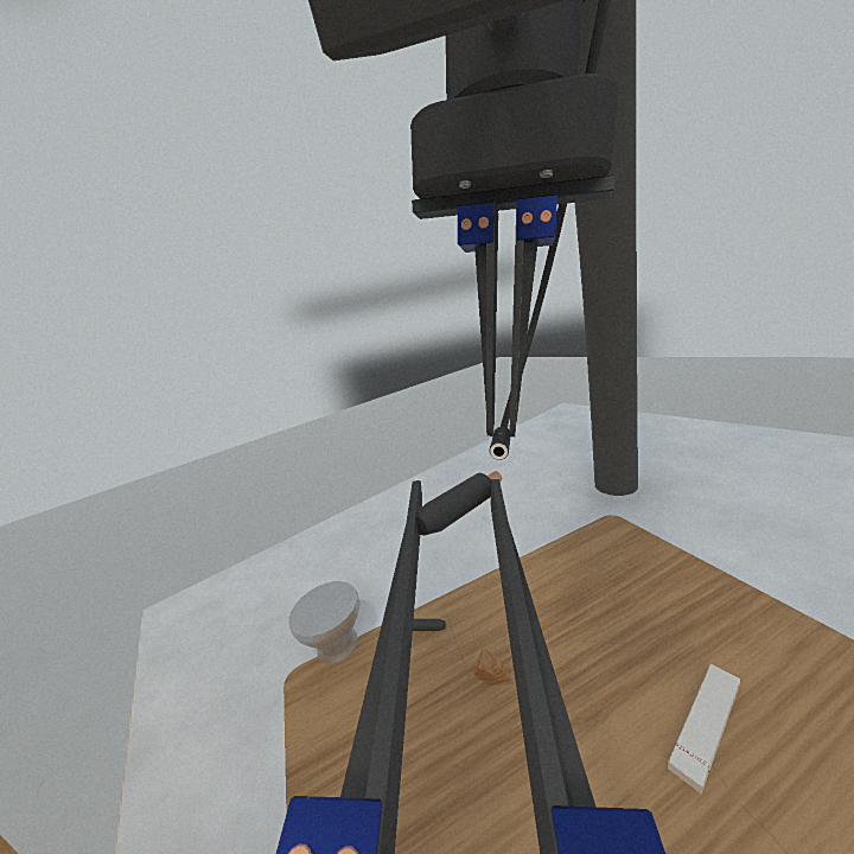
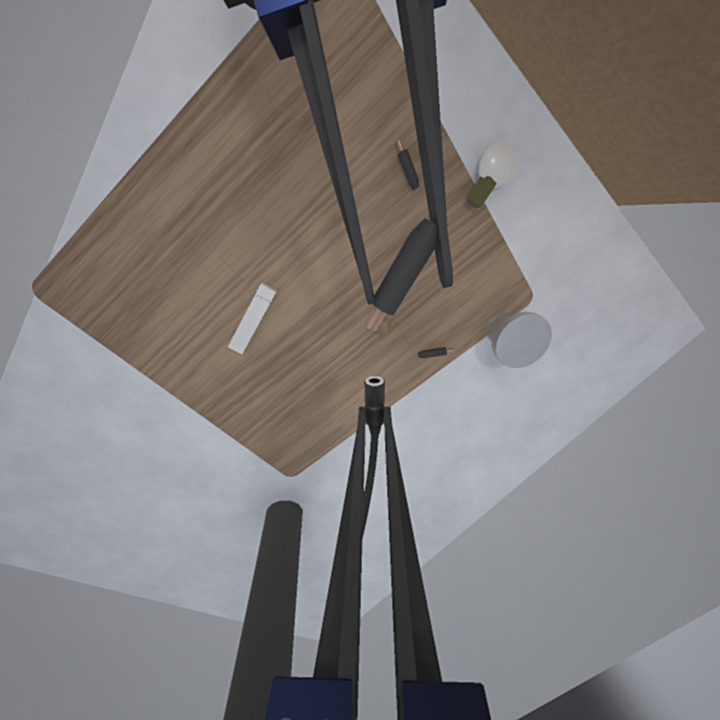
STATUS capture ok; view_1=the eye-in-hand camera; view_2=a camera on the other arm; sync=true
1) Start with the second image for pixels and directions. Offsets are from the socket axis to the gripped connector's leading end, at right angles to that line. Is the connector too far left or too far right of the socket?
left
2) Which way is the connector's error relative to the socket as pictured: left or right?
Left
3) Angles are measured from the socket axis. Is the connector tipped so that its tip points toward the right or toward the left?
Its tip points toward the left.
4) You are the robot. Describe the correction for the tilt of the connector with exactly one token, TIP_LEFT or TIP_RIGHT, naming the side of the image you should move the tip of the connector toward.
TIP_RIGHT
